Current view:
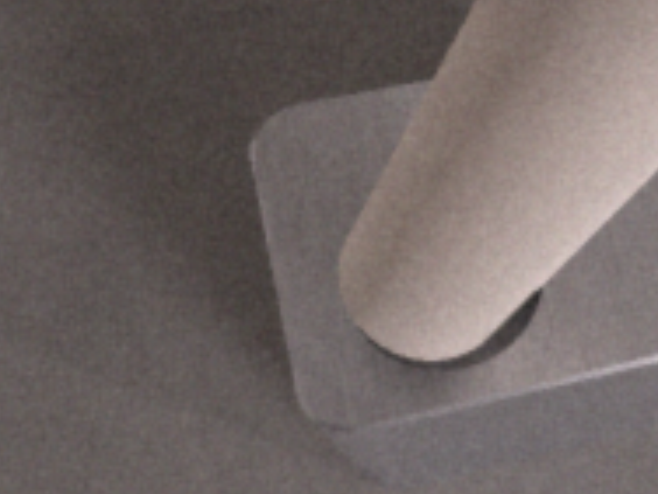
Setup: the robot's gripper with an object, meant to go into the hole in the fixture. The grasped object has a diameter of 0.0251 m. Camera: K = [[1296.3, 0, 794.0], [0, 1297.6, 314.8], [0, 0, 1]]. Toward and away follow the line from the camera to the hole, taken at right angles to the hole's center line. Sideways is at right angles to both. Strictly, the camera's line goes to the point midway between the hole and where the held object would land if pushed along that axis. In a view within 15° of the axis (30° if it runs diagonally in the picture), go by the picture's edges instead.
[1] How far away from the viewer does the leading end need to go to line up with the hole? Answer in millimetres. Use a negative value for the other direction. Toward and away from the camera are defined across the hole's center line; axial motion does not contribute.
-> 2
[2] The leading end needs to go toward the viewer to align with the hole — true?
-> No
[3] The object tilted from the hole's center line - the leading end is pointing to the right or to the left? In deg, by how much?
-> 18° left
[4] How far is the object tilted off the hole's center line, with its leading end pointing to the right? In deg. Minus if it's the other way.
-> -18
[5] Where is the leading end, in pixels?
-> (426, 278)
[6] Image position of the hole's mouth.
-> (444, 277)
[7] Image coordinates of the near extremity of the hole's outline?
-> (475, 364)
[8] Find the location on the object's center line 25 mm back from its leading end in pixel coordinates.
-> (470, 220)
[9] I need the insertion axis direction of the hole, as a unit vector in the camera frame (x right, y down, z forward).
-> [-0.15, 0.30, 0.94]
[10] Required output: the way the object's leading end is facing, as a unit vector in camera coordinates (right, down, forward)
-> [-0.47, 0.28, 0.84]
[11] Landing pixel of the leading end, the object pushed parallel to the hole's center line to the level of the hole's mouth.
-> (433, 296)
